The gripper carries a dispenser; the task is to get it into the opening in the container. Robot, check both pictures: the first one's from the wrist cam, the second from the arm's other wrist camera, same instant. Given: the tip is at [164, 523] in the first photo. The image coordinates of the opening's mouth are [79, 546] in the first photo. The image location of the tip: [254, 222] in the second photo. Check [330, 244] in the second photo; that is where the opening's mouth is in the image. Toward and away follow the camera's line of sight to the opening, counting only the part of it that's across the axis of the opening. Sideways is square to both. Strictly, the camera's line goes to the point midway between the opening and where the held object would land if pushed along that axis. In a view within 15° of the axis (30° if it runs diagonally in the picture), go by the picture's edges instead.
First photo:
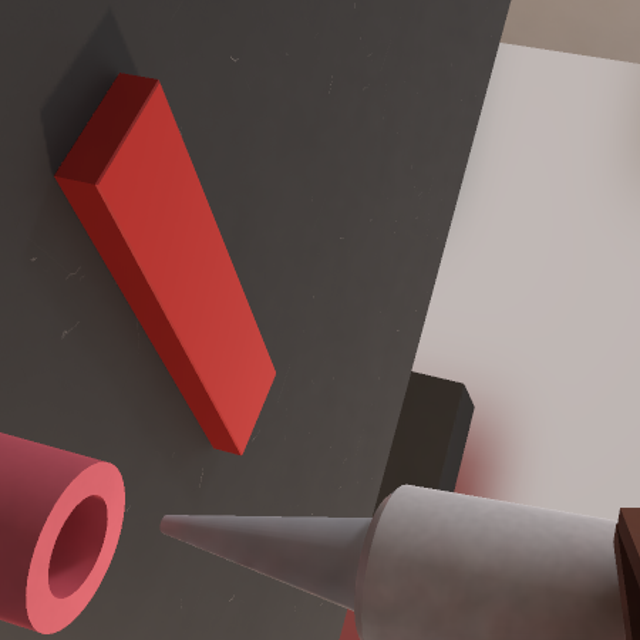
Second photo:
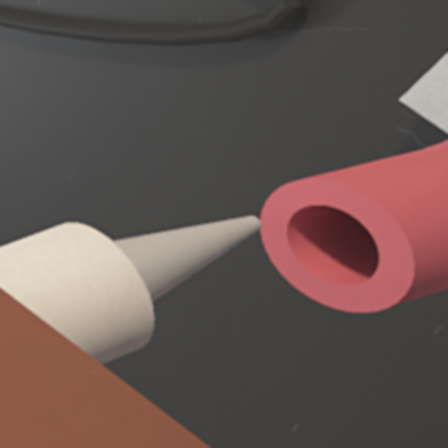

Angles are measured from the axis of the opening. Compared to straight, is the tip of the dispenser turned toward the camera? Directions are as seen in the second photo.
Yes

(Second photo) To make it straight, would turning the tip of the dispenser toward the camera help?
No

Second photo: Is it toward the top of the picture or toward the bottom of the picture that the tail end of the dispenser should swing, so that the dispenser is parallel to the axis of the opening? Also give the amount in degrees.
5 deg up

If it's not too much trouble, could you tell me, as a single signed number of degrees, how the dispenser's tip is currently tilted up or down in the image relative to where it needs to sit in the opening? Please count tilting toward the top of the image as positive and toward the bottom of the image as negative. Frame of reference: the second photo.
+5°

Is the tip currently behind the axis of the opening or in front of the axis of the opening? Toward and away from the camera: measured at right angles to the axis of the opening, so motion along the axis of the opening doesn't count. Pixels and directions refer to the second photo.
Behind

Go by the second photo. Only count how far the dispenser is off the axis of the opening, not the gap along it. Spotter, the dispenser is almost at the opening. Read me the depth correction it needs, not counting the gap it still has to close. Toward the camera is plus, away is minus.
+2 mm
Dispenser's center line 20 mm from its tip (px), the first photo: [379, 567]
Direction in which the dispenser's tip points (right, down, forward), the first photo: [-0.94, -0.07, 0.32]
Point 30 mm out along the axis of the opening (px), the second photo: [111, 306]
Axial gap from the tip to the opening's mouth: 6 mm
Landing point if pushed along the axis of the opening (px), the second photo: [290, 213]
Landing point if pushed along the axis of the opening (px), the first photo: [108, 507]

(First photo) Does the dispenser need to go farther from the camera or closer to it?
Closer to the camera, by 3 mm.

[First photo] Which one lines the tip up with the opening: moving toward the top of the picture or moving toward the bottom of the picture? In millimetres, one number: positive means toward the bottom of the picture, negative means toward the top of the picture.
+4

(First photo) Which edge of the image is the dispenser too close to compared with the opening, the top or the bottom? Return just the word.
top
